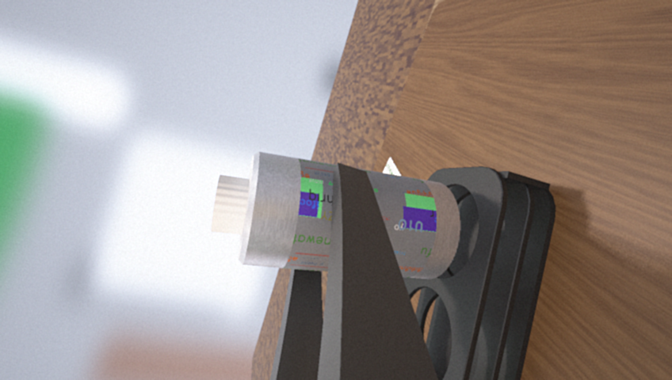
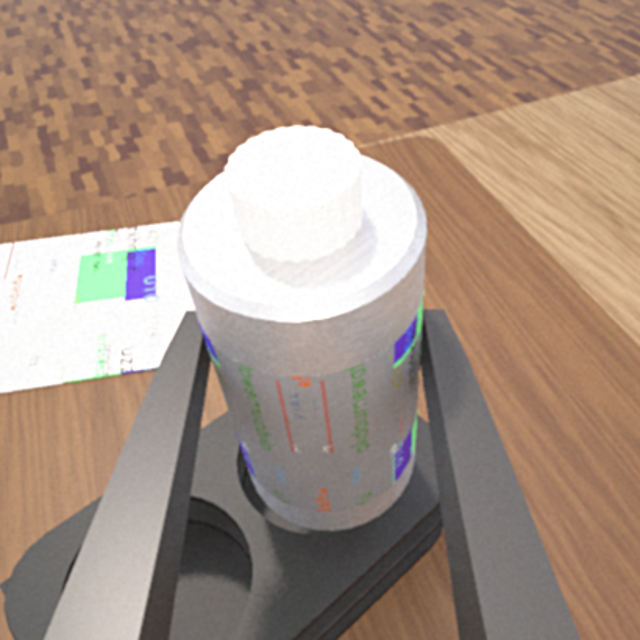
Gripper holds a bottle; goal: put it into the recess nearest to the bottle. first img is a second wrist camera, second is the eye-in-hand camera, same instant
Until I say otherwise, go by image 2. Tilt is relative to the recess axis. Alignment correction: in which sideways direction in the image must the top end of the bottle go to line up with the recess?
Right
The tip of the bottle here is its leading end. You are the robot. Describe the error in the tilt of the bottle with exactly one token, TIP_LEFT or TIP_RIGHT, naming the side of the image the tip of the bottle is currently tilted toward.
TIP_RIGHT
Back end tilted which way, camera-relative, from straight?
Toward the camera.
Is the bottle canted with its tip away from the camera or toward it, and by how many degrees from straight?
Tip away from the camera, 4.2°
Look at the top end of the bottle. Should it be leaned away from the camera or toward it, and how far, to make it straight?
Away from the camera, 4.2 degrees
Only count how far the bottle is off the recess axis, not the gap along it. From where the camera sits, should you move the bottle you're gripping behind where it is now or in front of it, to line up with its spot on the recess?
Behind
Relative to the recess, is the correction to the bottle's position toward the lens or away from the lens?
Away from the lens
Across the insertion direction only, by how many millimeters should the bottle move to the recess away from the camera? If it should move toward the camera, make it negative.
+6.8 mm
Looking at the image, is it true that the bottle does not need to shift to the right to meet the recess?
Yes
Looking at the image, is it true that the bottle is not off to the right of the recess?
No
